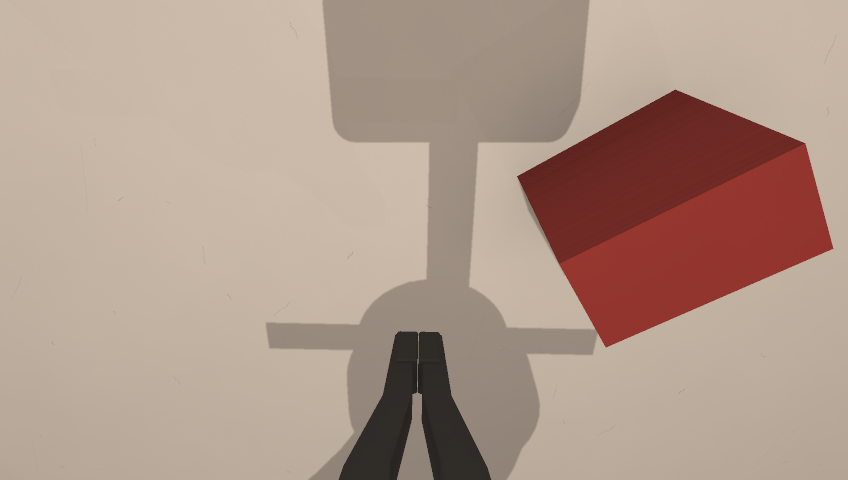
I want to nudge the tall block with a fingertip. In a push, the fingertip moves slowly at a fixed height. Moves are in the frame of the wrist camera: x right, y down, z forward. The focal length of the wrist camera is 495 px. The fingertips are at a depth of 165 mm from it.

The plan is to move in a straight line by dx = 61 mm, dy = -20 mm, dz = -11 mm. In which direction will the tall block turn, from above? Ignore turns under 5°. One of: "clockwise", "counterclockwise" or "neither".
counterclockwise
